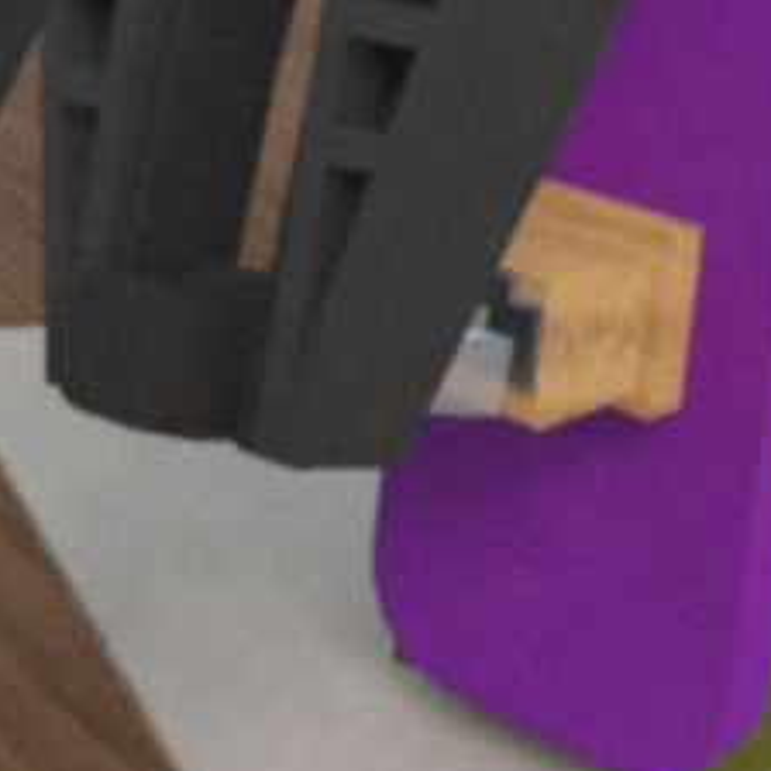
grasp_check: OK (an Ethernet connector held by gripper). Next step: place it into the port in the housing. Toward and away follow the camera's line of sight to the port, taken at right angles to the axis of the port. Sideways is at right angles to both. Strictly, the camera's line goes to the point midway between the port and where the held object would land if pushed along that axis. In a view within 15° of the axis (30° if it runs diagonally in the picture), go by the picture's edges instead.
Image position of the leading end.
(456,362)
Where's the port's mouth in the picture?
(479,331)
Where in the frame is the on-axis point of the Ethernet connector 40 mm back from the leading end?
(134,347)
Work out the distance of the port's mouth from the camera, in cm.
21.4 cm
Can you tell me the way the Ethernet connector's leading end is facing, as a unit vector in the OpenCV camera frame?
[0.58, 0.20, 0.79]
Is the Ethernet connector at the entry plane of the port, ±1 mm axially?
no
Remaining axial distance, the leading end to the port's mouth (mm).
7.3 mm
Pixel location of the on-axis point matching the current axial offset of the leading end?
(430,347)
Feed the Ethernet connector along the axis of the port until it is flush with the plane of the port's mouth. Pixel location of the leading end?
(506,346)
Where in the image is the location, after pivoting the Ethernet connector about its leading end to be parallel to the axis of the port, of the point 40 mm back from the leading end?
(125,468)
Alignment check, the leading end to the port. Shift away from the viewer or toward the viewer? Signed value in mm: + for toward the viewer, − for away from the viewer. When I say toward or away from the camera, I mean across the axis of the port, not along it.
-2.5
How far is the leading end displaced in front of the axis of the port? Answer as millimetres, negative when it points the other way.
+2.5
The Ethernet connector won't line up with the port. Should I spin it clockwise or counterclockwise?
Spin it 4° clockwise.
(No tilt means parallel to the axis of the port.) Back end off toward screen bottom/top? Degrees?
Toward screen top, 12°
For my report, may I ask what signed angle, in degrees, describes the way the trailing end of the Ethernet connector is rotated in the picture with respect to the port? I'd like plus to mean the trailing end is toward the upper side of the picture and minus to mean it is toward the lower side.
+12°
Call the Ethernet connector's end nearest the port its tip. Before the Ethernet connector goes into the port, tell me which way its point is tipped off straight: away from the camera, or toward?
Away
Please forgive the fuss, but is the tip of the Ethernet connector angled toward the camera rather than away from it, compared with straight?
No
